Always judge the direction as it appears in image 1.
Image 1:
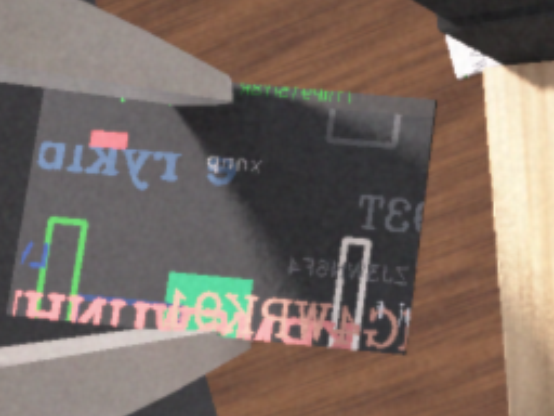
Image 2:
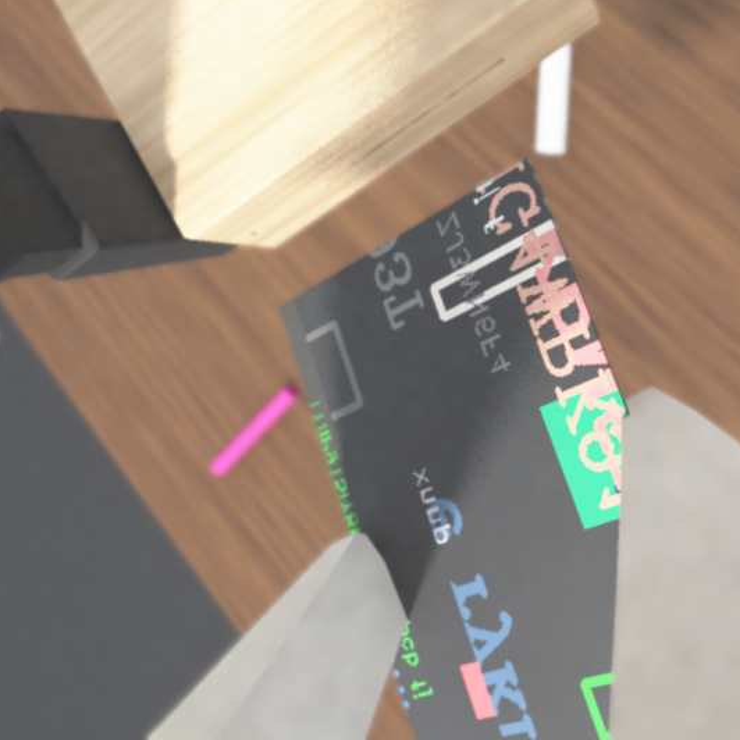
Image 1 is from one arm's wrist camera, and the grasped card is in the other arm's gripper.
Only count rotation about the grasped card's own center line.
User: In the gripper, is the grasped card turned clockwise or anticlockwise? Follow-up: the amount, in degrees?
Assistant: Clockwise, 13 degrees
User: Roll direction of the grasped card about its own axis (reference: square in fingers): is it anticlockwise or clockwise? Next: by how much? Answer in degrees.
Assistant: Clockwise, 13 degrees
